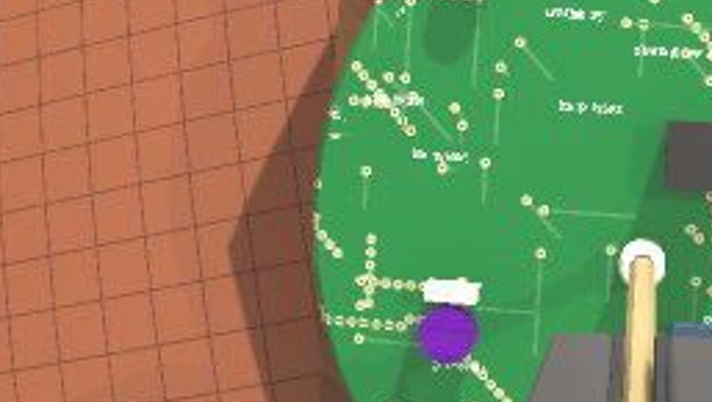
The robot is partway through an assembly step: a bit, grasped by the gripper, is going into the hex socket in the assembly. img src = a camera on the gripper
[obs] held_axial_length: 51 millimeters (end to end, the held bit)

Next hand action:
Swing the bit's back end 11° toward the top of the picture, pivoting on its tip. Then guide it straight in.

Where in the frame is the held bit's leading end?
(642, 268)

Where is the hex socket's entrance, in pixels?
(642, 267)

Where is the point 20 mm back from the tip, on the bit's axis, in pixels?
(640, 331)

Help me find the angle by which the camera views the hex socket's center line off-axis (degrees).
9

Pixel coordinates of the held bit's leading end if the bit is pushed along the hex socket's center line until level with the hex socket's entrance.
(642, 267)
